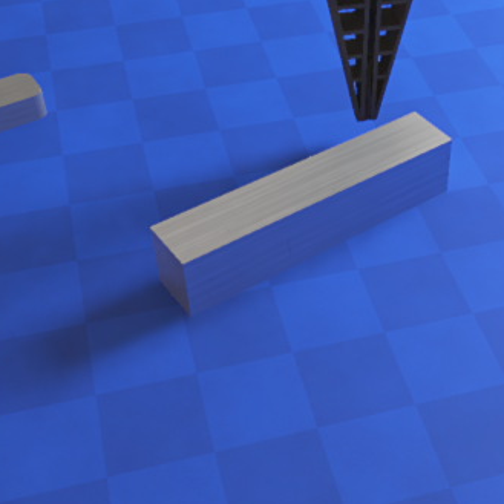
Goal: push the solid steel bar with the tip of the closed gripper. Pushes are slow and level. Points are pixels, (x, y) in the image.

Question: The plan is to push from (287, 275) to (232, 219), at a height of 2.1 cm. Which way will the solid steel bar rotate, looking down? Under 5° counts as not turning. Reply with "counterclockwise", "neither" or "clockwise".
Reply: clockwise
